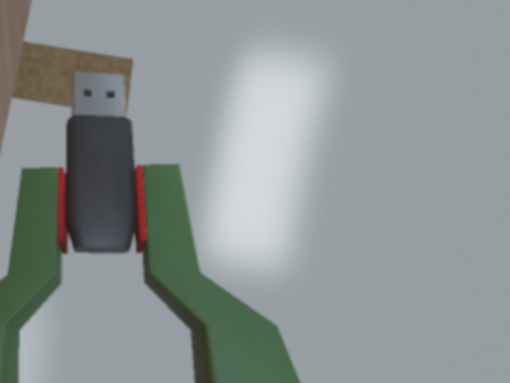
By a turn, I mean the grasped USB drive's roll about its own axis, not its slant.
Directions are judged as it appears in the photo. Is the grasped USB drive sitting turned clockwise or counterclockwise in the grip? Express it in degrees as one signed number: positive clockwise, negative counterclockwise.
9.7

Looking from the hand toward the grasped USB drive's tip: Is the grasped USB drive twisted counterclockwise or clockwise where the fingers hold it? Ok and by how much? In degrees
9.7 degrees clockwise
